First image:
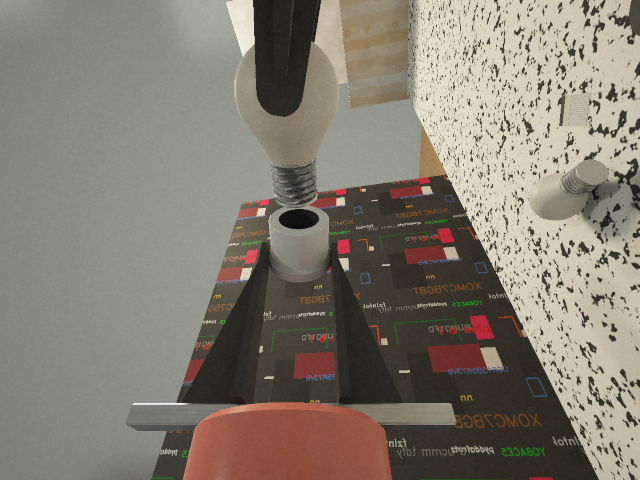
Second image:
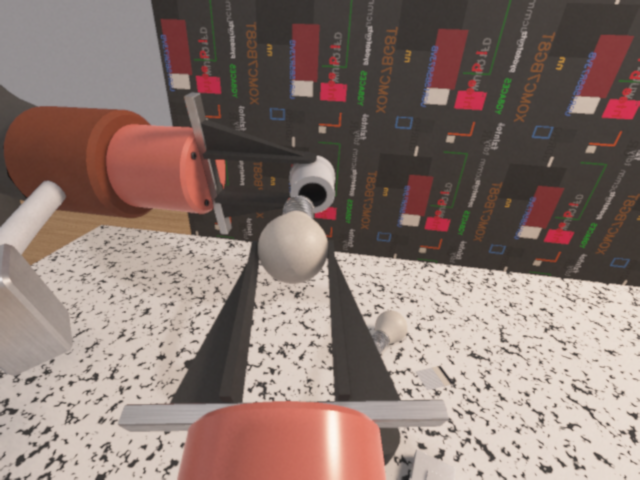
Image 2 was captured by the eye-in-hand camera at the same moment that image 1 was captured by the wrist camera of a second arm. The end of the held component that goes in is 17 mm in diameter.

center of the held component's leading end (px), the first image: [296, 197]
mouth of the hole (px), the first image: [298, 218]
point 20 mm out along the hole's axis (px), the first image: [297, 175]
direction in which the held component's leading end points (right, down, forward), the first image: [0.04, 0.79, 0.61]
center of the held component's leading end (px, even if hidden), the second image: [299, 208]
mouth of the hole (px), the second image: [312, 195]
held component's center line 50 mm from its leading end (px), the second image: [290, 267]
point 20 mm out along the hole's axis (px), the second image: [313, 214]
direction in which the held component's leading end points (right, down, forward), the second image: [0.03, -0.61, 0.79]
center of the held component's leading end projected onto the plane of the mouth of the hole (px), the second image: [299, 195]
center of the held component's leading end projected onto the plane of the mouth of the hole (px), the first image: [297, 228]
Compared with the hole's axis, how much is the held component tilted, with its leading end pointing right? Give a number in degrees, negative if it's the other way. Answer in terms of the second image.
3
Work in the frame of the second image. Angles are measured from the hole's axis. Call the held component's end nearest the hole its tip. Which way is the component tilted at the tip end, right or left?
Right
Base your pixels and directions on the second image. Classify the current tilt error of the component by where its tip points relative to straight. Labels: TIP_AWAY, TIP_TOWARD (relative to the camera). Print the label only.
TIP_AWAY
